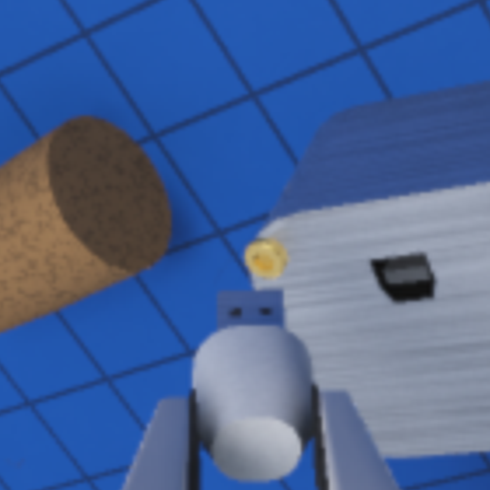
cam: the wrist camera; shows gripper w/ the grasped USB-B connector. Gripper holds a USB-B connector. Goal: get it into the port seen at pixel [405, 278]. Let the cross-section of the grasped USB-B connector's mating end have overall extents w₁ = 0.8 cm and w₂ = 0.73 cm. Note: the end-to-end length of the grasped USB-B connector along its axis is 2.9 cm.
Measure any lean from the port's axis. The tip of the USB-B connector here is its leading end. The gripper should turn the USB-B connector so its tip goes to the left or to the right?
So the tip goes to the right.

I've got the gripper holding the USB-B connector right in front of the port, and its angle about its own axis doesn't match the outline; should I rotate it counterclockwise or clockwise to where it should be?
Rotate it 18.7° counterclockwise.

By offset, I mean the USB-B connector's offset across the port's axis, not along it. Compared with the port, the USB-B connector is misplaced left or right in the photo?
Left

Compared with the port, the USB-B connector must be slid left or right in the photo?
Right

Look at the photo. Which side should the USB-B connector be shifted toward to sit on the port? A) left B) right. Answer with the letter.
B

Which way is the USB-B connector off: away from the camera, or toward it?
toward

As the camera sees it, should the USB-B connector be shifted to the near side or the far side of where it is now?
the far side

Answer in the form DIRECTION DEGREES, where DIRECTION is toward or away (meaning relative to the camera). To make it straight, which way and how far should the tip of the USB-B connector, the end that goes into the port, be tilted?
toward 16.2
